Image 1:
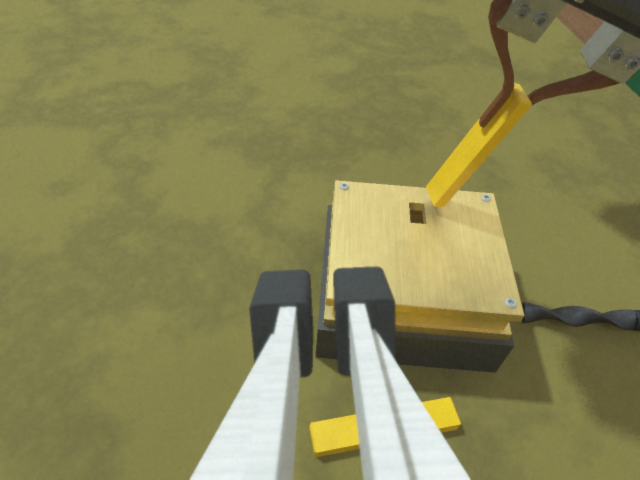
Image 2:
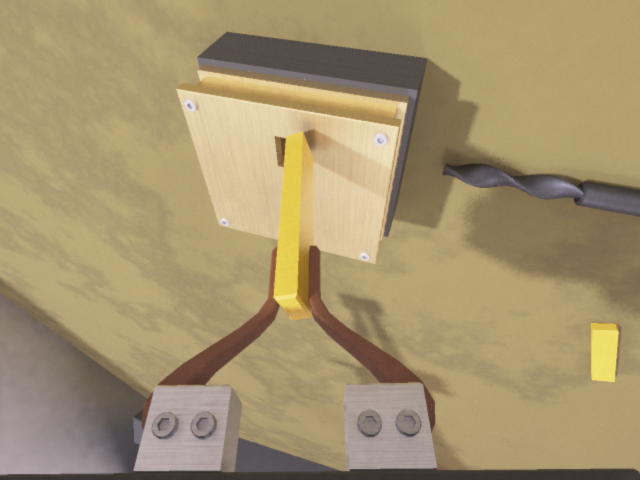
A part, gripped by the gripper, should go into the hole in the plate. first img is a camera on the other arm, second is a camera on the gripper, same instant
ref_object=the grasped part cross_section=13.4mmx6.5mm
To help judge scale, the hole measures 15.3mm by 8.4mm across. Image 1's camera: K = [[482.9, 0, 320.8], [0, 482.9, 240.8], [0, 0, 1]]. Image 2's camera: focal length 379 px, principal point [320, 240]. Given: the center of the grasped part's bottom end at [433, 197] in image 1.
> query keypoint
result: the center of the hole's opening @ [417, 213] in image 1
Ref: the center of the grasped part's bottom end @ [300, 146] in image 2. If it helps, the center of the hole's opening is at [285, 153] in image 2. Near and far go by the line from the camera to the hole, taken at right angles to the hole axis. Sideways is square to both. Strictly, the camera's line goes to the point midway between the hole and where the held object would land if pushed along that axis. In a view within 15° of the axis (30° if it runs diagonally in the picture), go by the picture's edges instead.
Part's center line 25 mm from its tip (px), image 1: [460, 165]
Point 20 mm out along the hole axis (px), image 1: [425, 184]
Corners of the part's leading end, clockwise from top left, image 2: [289, 135], [301, 132], [311, 156], [299, 159]
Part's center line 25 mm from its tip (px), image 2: [298, 192]
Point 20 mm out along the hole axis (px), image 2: [266, 184]
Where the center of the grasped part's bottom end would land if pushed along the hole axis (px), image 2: [304, 140]
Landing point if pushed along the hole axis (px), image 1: [432, 203]
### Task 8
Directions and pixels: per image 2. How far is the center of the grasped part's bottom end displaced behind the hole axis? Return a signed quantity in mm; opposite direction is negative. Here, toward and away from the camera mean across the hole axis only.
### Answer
-11.2
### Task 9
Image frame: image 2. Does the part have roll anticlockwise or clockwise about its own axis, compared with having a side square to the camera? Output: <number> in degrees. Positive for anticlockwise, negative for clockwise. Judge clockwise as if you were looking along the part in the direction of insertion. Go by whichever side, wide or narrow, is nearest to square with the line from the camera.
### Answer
+21
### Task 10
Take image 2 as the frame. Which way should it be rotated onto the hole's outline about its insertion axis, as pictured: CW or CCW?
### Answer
CW
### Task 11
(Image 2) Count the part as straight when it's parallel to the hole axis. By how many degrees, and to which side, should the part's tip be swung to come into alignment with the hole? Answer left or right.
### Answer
17 degrees, right
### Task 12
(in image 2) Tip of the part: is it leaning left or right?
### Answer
Left.
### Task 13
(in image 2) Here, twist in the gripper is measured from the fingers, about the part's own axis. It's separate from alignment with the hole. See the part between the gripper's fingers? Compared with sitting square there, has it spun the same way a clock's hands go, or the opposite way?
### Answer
It has spun the opposite way to a clock's hands, by 16°.
